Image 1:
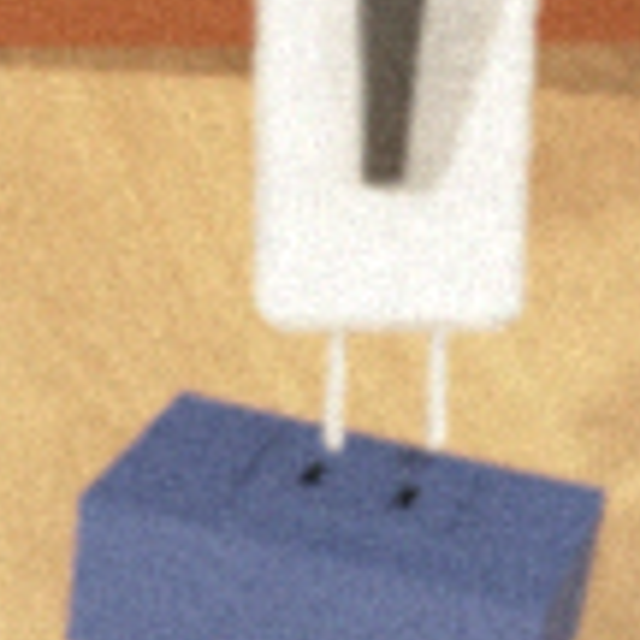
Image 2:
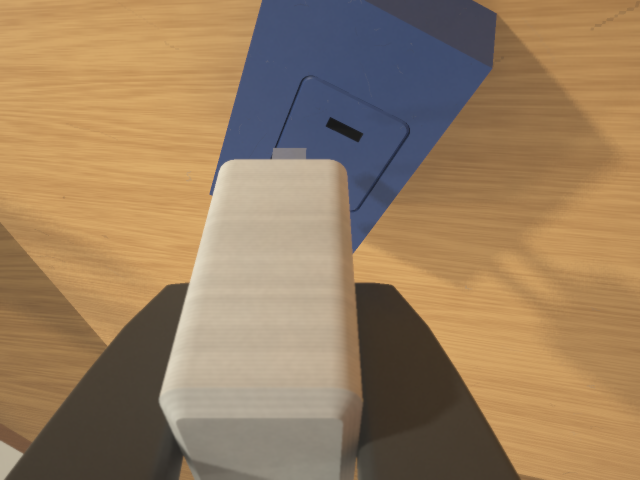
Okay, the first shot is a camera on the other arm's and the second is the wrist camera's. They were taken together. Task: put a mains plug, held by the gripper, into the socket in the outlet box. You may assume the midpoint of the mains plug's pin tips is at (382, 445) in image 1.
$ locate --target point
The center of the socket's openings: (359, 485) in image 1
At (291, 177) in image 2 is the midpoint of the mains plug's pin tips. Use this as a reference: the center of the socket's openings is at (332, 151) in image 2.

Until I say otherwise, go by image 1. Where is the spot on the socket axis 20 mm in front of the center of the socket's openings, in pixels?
(381, 340)
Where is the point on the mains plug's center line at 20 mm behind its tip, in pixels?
(386, 283)
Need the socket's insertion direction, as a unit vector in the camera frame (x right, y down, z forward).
[-0.09, 0.83, 0.55]
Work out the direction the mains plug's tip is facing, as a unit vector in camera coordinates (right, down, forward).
[0.01, 0.95, 0.31]
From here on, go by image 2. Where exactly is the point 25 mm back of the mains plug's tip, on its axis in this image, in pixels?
(284, 267)
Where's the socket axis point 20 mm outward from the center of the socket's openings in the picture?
(305, 218)
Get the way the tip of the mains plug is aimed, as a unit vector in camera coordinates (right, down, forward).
[0.00, -0.69, 0.73]
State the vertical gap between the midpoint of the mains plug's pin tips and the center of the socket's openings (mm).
8.6
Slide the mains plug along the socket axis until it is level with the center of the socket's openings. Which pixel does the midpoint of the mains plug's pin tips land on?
(303, 151)
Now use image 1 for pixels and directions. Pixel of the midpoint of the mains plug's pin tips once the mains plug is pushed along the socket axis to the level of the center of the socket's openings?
(372, 507)
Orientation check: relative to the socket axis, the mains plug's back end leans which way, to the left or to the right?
Left
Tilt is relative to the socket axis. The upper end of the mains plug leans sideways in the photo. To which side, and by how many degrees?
Left, 7.6°
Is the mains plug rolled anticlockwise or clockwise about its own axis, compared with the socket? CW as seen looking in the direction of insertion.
Anticlockwise
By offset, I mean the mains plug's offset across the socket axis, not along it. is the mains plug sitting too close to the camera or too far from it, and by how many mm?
too close to the camera, 6.1 mm
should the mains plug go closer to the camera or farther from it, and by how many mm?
farther from the camera, 6.1 mm
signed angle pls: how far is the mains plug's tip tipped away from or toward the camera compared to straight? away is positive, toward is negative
-14.3°
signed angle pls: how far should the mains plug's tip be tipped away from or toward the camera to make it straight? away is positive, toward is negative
+14.3°
